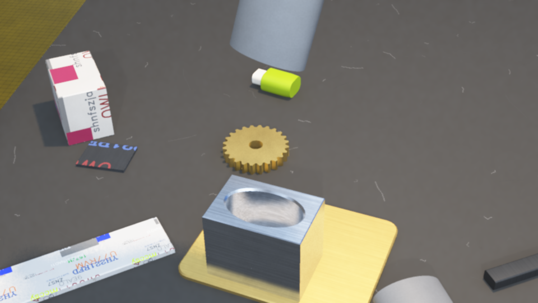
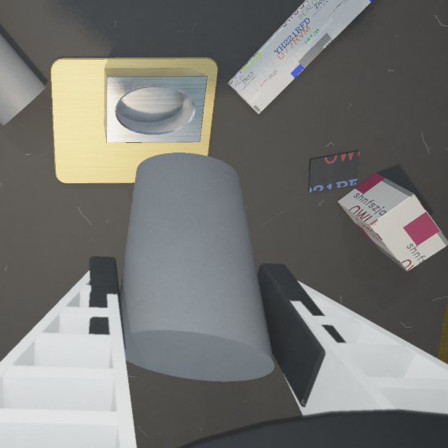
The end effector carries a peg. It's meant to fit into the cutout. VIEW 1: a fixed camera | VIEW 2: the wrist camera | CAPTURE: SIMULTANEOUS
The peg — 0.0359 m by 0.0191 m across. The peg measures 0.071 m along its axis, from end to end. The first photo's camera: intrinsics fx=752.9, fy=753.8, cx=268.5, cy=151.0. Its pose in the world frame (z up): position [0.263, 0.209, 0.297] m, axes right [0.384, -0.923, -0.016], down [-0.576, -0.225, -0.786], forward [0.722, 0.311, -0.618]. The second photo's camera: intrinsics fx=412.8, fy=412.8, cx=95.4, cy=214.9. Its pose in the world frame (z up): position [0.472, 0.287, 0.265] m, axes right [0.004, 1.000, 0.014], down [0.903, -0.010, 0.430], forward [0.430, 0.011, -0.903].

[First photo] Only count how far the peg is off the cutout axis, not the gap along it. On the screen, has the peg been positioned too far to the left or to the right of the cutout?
It has been positioned too far to the right.
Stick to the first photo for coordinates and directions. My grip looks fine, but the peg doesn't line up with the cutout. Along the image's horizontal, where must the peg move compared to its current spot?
To the left of it.
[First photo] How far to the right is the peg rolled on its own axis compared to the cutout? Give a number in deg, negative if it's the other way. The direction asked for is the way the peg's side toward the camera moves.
-3
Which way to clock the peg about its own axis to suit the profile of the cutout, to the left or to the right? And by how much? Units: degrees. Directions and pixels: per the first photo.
3 degrees right
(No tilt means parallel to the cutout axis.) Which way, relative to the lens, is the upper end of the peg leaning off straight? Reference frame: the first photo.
Away from the lens
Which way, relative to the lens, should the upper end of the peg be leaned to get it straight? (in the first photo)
Toward the lens
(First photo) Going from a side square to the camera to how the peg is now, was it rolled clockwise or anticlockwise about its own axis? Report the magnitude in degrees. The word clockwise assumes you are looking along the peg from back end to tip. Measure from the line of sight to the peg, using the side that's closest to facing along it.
20 degrees clockwise
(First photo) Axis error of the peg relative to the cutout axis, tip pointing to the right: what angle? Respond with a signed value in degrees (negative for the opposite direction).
-15
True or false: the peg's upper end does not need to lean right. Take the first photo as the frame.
true
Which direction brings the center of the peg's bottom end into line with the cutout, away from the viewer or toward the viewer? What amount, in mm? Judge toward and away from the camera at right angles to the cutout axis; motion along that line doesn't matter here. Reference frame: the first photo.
5.6 mm toward
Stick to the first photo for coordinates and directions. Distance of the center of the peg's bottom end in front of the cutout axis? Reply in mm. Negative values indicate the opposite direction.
-5.6
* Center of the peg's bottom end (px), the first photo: [266, 55]
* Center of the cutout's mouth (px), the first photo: [264, 207]
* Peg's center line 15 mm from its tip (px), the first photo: [275, 23]
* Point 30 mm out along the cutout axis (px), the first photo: [262, 160]
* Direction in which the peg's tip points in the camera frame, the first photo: [-0.24, 0.86, 0.45]
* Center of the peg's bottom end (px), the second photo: [186, 176]
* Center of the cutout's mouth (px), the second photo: [155, 110]
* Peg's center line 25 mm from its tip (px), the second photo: [188, 222]
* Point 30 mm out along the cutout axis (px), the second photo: [164, 123]
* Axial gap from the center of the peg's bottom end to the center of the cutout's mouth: 83.4 mm
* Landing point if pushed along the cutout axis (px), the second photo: [153, 122]
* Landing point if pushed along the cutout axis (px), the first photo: [269, 199]
